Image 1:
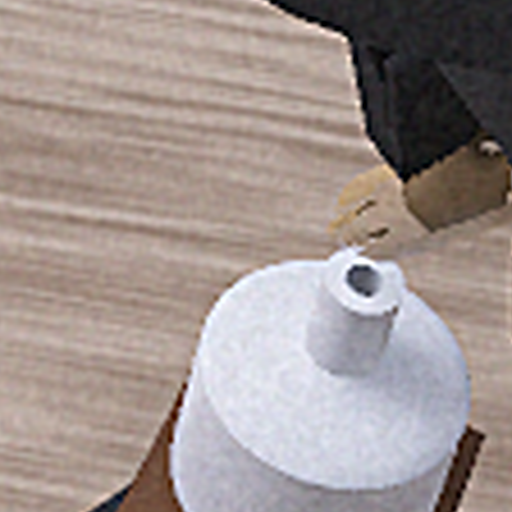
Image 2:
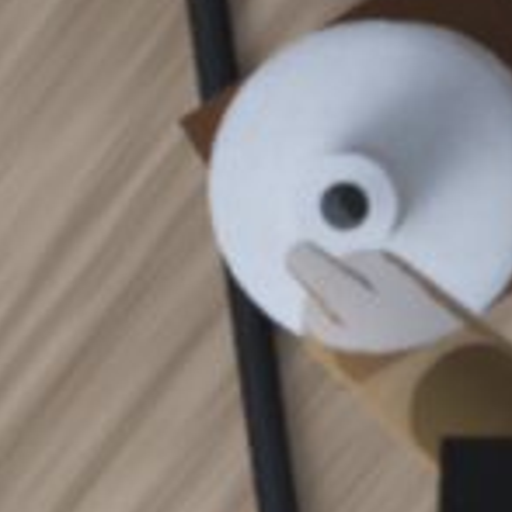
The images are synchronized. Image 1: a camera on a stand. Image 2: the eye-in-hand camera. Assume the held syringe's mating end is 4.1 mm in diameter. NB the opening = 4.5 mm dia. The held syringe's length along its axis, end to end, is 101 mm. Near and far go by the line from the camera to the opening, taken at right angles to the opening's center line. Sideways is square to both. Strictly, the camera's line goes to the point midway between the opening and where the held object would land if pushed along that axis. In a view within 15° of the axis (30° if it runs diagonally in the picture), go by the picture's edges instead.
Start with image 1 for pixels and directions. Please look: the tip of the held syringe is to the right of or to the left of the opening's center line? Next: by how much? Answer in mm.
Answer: 4.1 mm left
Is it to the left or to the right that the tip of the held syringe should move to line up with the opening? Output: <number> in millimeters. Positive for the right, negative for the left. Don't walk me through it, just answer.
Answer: 4.1
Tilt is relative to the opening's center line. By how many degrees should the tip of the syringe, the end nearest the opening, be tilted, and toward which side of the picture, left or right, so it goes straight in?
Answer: 13.5° to the right
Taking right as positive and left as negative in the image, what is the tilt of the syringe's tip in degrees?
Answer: -13.5°
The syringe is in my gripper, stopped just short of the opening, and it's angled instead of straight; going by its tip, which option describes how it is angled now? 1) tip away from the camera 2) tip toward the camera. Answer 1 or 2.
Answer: 1
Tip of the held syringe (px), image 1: (341, 232)
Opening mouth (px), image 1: (364, 280)
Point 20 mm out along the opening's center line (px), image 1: (396, 183)
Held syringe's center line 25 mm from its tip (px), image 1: (406, 207)
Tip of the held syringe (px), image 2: (303, 259)
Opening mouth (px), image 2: (344, 206)
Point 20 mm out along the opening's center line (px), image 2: (311, 226)
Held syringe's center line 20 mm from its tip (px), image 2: (381, 327)
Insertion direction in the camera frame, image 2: [0.18, -0.20, 0.96]
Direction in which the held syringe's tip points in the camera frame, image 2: [-0.27, -0.35, 0.90]
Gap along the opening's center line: 9.6 mm
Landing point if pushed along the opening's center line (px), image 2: (319, 247)
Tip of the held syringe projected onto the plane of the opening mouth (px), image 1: (327, 277)
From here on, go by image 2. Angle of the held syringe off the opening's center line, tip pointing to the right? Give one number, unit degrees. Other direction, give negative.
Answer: -25.7
